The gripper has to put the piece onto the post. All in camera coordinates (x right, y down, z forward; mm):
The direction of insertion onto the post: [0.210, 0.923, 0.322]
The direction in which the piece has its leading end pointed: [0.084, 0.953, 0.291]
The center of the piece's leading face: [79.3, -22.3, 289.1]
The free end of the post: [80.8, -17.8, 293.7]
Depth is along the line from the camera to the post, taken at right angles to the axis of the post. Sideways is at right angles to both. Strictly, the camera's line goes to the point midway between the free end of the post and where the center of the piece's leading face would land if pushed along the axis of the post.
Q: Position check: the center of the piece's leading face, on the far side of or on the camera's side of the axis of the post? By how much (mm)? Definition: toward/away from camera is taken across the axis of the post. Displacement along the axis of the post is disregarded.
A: Camera's side, 2.9 mm
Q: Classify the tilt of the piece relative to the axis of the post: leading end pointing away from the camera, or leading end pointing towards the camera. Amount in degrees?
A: Towards, 4°
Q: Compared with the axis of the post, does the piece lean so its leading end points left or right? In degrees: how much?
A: Left, 7°
